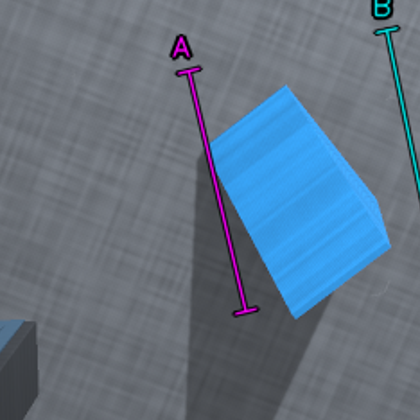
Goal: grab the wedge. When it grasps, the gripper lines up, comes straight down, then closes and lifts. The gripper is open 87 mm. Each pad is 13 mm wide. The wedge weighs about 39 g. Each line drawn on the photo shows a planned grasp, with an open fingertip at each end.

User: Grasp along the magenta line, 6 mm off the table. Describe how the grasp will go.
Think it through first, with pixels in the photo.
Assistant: Open fingertips: (188, 71) and (245, 311)
Way in: clear.
The fingers overlap it by 11 mm from their tips.
They meet a corner or a slope.
That's too steep for friction to hold.
Answer: It slips out of the fingers as they lift.
